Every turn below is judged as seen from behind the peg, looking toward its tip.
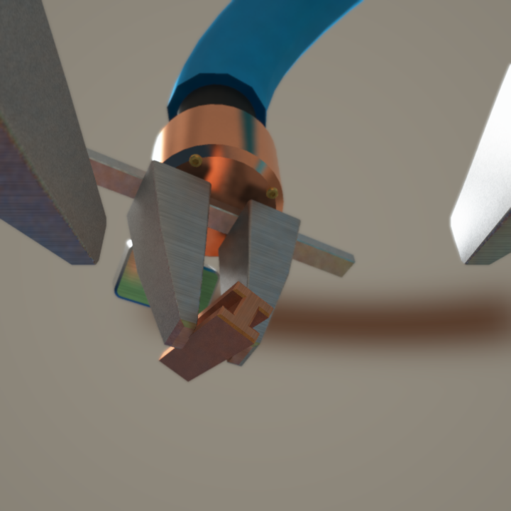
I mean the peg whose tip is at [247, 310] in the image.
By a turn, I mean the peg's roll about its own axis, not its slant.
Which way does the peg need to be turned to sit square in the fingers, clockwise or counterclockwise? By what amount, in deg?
21° clockwise

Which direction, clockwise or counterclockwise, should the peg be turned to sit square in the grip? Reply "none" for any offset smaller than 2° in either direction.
clockwise
